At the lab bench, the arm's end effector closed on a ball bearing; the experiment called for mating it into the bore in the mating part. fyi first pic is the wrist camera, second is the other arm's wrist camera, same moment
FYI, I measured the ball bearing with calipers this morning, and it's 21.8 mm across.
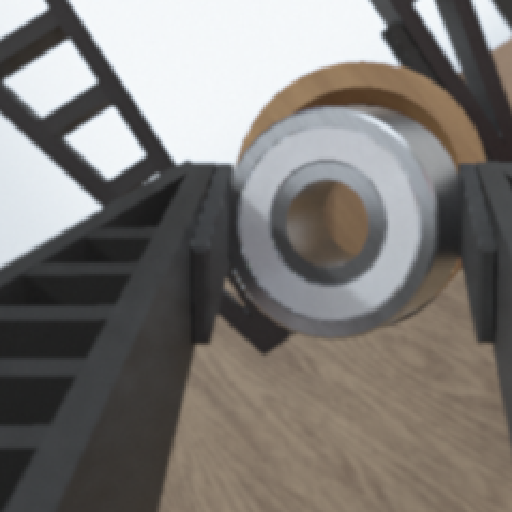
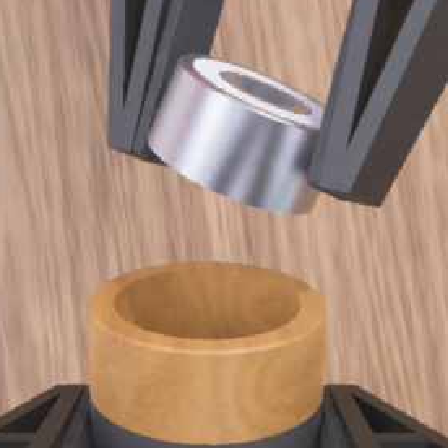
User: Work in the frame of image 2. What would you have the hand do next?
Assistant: Swing the ball bearing's rear end 22 degrees left, pivoting on its leading end. Move the ball bearing 3 mm left and 4 mm closer to the camera. Then slide it straight in.
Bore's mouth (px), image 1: (361,185)
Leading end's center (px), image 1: (362,214)
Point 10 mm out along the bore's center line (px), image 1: (361,173)
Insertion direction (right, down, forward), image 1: [-0.03, 0.27, 0.96]
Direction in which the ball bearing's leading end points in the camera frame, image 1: [0.30, 0.08, 0.95]
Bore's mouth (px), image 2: (207,301)
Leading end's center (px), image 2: (231,170)
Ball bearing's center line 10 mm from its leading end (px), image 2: (264,95)
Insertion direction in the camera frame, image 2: [-0.01, 0.95, 0.32]
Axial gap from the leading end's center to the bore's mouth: 15 mm
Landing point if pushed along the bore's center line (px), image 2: (228,289)
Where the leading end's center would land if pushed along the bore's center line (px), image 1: (362,229)
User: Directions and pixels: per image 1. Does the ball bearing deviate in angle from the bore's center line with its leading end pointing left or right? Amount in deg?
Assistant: 19 degrees right
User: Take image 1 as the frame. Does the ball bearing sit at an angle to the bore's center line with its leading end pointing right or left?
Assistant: Right
